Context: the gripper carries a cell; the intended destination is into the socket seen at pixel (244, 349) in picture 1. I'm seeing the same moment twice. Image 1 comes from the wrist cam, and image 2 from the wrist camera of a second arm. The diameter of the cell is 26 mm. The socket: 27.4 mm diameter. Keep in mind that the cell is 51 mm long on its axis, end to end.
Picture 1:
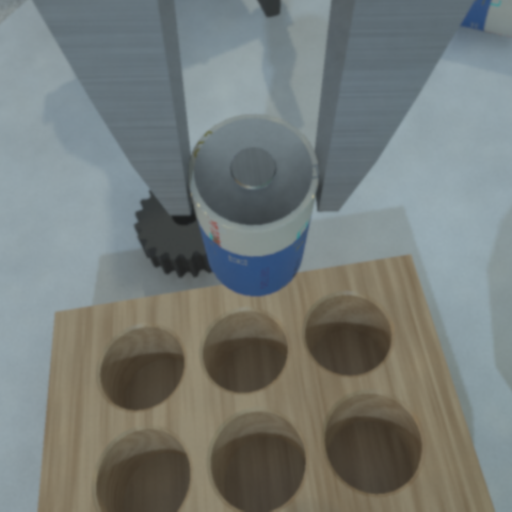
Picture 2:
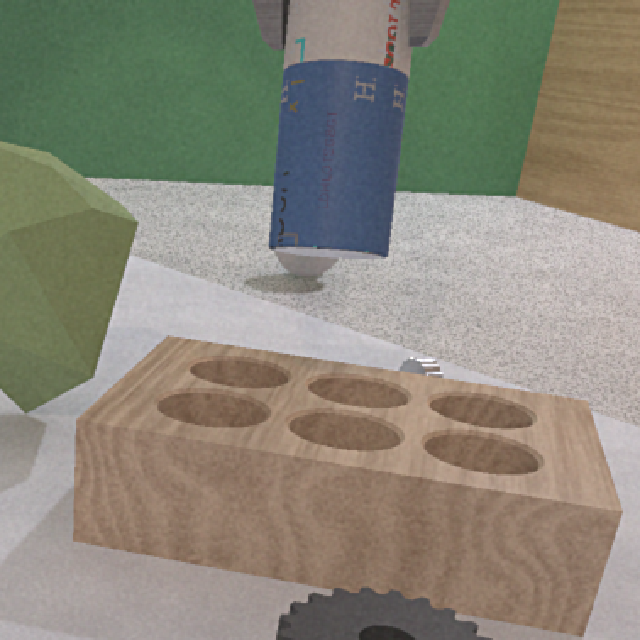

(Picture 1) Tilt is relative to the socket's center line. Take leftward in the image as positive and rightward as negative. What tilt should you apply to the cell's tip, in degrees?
-2°
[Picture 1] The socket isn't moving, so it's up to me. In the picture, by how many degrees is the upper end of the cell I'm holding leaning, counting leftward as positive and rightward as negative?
-2°
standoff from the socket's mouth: 41.6 mm
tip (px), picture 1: [255, 250]
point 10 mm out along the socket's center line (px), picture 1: [240, 336]
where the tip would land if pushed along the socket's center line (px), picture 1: [268, 316]
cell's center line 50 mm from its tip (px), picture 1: [253, 169]
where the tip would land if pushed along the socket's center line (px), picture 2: [302, 435]
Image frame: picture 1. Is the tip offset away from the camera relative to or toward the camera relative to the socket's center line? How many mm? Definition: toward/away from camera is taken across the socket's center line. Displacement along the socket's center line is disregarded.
away, 8.7 mm
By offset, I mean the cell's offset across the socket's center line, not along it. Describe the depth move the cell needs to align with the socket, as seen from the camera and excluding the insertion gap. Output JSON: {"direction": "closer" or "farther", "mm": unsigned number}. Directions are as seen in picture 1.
{"direction": "closer", "mm": 8.7}
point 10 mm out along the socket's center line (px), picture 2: [351, 388]
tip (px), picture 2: [327, 253]
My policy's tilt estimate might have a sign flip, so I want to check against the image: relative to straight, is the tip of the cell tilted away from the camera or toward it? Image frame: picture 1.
The tip is tilted away from the camera.
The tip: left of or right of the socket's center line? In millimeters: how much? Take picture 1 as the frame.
right, 10.0 mm
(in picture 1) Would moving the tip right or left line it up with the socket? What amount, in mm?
left, 10.0 mm
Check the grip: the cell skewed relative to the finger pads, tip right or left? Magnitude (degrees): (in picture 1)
right, 1°
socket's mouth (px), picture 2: [344, 428]
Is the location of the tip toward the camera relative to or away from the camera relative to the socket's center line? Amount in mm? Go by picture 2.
toward, 9.0 mm
